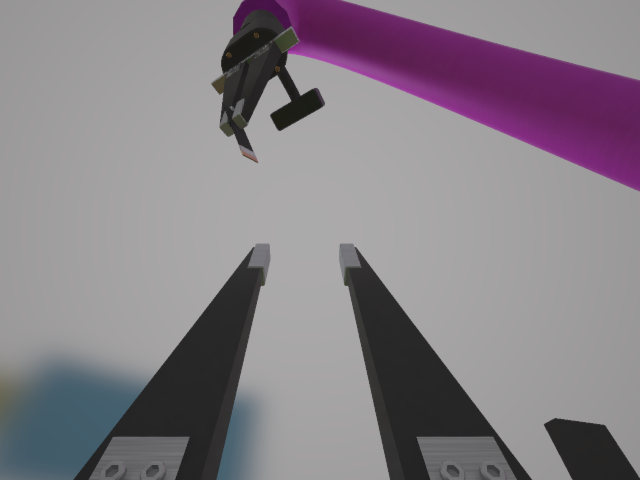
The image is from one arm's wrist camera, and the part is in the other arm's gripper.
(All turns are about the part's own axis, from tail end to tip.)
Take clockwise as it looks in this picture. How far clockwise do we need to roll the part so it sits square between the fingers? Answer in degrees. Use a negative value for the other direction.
10

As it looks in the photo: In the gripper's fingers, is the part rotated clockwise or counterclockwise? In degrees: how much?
10° counterclockwise
